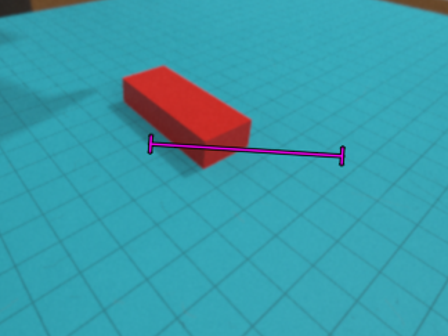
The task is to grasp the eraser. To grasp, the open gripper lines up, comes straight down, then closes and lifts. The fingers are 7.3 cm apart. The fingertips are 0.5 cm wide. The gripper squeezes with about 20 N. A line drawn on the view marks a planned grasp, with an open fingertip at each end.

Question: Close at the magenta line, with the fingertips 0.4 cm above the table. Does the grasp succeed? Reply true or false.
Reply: false
